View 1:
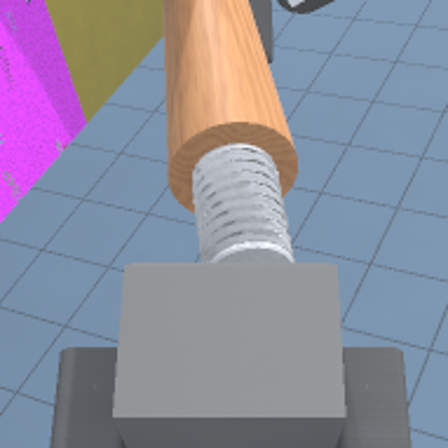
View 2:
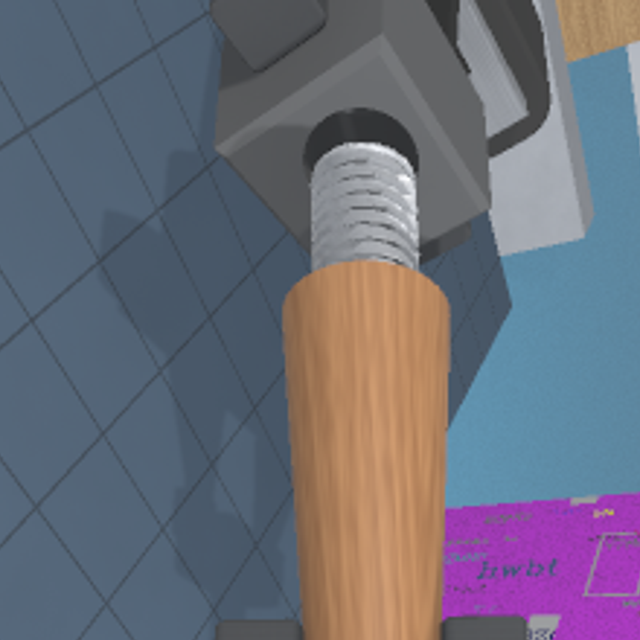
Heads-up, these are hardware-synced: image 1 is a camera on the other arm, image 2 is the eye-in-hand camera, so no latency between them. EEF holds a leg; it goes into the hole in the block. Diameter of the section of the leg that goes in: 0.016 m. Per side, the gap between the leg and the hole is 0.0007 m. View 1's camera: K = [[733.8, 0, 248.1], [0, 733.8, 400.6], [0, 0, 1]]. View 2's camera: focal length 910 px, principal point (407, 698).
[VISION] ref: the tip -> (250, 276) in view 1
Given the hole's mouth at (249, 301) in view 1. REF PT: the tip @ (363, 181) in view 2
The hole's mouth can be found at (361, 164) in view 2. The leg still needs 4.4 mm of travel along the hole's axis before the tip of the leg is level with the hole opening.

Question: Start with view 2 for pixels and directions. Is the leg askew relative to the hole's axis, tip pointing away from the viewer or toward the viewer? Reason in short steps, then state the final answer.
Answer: Tip at (363, 181)
50 mm back along its center line: (369, 493)
If it were straight, that would be at (365, 461)
The difference has a component of 35.1 px away from the viewer
At about 4.54 px/mm, that's 35.1 / 4.54 = 7.7 mm
Its tail end leans asin(7.7 / 50) = 9° that way, so its tip points toward the viewer
Final answer: toward
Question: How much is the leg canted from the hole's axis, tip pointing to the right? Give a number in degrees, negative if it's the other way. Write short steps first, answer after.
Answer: Tip at (363, 181)
50 mm back along its center line: (369, 493)
If it were straight, that would be at (365, 461)
The difference has a component of 4.5 px to the right
At about 7.59 px/mm, that's 4.5 / 7.59 = 0.6 mm
Its tail end leans asin(0.6 / 50) = 1° that way, so its tip points to the left
Final answer: -1
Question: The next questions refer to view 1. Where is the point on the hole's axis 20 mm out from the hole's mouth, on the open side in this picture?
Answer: (249, 202)
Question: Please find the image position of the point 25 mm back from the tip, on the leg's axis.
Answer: (232, 166)
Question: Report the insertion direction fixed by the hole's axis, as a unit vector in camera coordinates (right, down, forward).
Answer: [0.00, 0.92, -0.39]
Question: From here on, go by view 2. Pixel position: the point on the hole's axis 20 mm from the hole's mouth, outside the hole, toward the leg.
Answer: (361, 263)
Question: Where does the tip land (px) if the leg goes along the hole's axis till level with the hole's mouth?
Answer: (363, 160)
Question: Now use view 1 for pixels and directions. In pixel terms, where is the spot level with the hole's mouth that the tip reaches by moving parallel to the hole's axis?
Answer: (250, 299)
